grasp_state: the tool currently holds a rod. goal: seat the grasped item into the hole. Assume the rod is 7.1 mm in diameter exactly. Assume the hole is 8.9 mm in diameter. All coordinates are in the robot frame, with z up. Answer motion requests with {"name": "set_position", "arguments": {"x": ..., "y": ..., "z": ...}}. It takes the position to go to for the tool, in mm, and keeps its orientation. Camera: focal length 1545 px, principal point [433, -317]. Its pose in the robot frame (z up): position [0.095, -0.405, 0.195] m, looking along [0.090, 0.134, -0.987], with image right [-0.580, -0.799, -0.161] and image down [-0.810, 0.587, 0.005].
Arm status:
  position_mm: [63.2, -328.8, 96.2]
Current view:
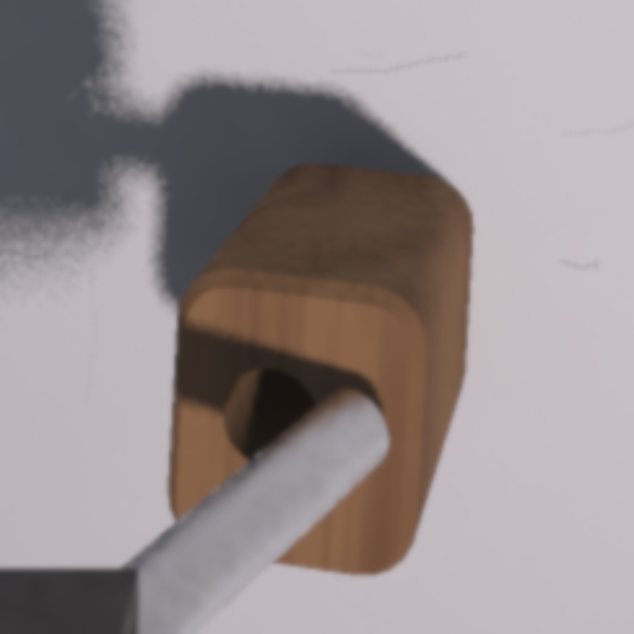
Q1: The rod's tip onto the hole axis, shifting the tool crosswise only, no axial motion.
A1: {"name": "set_position", "arguments": {"x": 67.6, "y": -321.6, "z": 96.2}}
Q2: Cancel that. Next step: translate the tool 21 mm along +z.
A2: {"name": "set_position", "arguments": {"x": 63.2, "y": -328.8, "z": 117.2}}
